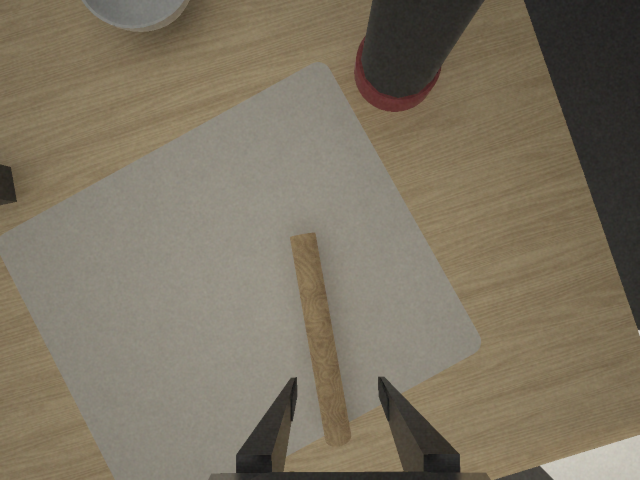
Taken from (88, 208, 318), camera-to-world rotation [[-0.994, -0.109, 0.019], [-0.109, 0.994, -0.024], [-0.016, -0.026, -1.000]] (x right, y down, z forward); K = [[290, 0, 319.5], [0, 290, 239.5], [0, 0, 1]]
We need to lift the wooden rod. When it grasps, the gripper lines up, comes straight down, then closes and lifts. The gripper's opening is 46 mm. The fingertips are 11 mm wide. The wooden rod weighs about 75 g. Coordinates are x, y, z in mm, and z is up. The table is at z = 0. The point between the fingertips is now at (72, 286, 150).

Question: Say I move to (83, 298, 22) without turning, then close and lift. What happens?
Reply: It slips out of the fingers as they lift.
